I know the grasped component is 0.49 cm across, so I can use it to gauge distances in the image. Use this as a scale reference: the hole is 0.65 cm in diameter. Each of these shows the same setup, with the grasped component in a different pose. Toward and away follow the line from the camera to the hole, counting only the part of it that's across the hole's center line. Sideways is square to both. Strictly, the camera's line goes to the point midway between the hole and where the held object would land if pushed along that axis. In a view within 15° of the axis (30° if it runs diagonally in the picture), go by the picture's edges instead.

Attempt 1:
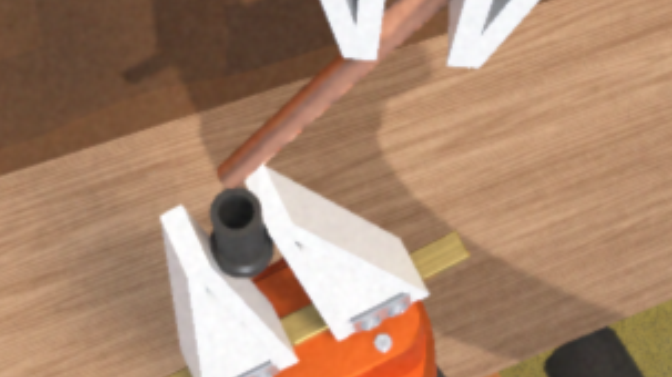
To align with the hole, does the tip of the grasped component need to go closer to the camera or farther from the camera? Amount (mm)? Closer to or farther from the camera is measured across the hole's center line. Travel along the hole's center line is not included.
3.0 mm closer
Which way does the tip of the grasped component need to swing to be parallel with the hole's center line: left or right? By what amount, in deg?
30 deg right
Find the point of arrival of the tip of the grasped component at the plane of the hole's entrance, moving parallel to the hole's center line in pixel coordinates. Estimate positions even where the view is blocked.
[233, 196]
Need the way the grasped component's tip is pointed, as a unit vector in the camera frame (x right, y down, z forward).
[-0.51, 0.43, 0.75]

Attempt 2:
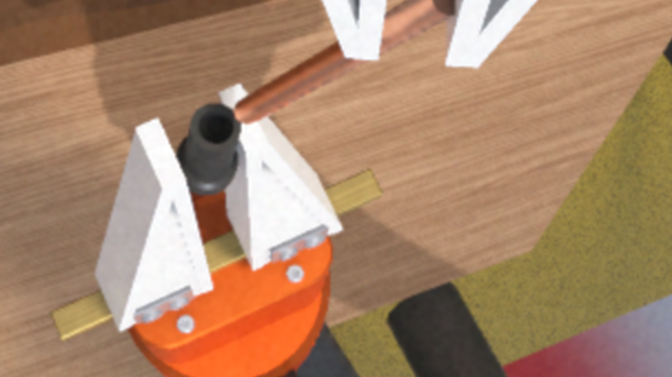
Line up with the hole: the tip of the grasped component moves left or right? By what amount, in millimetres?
4.4 mm left
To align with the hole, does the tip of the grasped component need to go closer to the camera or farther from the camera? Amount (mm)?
1.2 mm closer
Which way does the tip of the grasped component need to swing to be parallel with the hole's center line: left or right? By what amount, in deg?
18 deg right
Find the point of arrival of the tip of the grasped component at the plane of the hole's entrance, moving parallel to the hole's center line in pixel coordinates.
[241, 128]
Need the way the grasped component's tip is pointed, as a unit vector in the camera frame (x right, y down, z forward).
[-0.46, 0.21, 0.86]

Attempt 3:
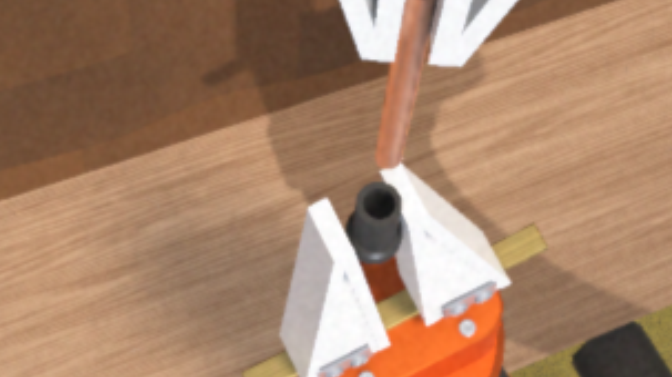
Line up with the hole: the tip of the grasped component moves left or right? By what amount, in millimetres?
0.0 mm
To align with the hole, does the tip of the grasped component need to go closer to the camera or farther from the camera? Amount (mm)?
0.0 mm
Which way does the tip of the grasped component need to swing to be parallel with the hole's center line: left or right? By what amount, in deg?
0 deg
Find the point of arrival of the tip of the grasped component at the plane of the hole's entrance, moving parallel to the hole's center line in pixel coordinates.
[379, 203]
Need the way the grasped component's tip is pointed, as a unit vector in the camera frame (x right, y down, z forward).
[-0.02, 0.37, 0.93]

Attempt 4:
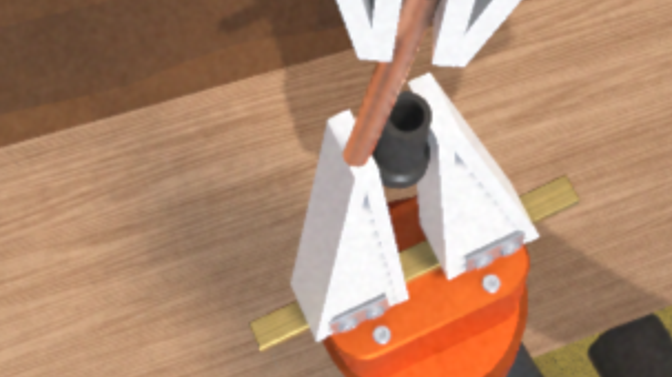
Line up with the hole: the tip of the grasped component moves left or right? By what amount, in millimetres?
7.7 mm right
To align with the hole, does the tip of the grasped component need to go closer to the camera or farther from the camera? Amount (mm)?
9.3 mm farther
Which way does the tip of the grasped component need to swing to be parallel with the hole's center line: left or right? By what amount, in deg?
6 deg right
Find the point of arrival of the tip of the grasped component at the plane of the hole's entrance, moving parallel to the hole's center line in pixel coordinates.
[356, 155]
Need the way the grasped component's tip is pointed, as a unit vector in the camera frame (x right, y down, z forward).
[-0.12, 0.36, 0.92]

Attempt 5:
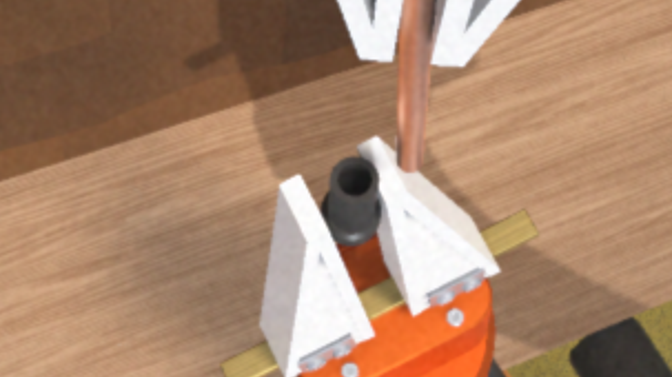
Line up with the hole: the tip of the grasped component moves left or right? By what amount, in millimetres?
9.1 mm left
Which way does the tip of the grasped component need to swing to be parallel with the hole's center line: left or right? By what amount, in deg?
4 deg left
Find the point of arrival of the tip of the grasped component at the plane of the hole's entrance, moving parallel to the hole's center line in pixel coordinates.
[404, 182]
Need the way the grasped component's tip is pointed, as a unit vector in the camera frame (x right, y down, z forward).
[0.05, 0.38, 0.92]

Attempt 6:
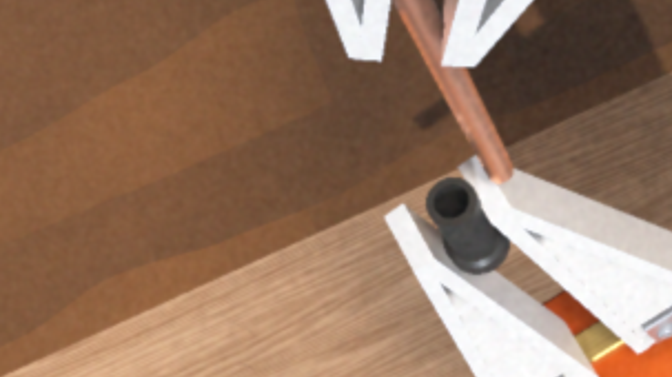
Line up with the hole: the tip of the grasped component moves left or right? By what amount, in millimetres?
10.1 mm left
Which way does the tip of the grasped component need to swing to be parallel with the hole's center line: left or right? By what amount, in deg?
0 deg
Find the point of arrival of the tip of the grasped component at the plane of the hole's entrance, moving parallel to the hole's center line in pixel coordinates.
[503, 177]
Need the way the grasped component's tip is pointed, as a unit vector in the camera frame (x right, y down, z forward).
[0.32, 0.41, 0.85]

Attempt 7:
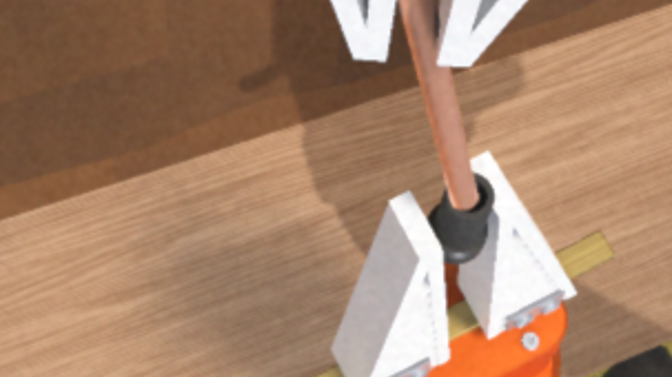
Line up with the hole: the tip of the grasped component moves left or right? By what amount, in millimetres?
0.9 mm right
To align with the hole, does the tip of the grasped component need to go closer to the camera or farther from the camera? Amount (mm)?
4.5 mm farther
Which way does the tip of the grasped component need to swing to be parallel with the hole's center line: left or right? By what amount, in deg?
15 deg left
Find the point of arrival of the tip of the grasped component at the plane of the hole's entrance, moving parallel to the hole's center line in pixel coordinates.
[457, 215]
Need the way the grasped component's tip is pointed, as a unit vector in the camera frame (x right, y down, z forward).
[0.21, 0.50, 0.84]
